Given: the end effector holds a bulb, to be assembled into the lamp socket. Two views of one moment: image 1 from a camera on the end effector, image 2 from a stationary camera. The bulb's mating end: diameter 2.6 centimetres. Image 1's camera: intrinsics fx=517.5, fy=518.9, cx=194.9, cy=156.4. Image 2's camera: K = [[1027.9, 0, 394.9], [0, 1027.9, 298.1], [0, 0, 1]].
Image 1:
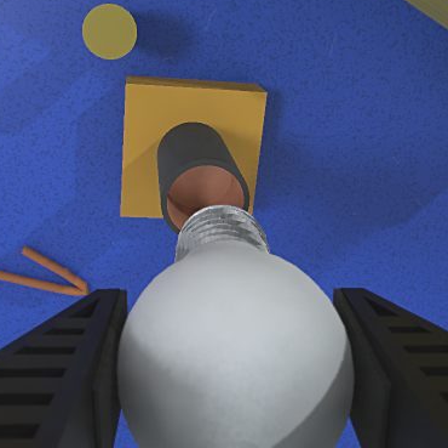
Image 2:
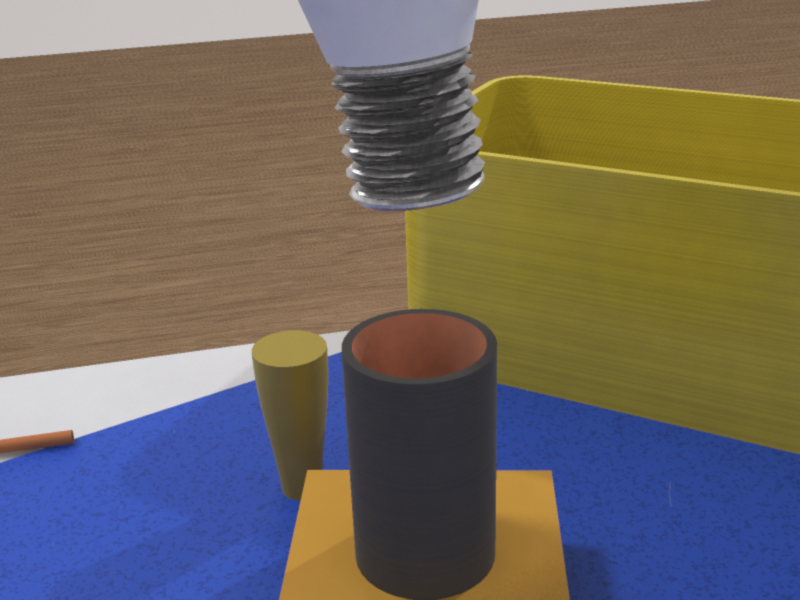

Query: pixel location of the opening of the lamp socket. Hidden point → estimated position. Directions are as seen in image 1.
[205, 202]

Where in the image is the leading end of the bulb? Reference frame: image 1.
[221, 244]

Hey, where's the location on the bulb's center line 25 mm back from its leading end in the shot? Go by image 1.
[225, 287]

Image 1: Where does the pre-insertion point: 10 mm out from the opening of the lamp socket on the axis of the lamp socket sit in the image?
[209, 214]

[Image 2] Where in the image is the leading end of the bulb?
[418, 189]

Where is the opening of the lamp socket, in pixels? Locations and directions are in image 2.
[419, 343]

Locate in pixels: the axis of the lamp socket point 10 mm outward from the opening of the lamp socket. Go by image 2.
[417, 299]

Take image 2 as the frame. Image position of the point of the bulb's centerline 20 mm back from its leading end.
[403, 83]

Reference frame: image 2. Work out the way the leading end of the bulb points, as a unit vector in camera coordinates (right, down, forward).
[0.14, 0.91, 0.39]

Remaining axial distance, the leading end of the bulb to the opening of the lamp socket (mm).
33 mm

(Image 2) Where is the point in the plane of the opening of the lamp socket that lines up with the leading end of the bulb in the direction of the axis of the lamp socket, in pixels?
[422, 342]

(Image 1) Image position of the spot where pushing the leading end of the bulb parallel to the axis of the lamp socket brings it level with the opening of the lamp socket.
[207, 200]

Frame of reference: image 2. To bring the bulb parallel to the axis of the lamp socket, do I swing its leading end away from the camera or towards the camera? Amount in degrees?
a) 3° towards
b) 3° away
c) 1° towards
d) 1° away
b

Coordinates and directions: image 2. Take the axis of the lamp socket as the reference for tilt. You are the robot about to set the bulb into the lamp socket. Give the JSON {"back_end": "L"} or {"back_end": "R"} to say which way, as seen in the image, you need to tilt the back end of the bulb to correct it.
{"back_end": "R"}

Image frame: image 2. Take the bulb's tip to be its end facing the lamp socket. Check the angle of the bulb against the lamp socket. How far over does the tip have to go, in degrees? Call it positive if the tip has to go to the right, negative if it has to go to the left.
-6°

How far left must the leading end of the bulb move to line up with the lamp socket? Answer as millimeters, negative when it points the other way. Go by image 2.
1

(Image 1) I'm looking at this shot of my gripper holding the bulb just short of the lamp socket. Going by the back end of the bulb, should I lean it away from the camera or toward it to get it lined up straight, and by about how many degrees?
Away from the camera, 5°

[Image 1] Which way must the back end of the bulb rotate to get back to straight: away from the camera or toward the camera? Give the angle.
Away from the camera, 5°
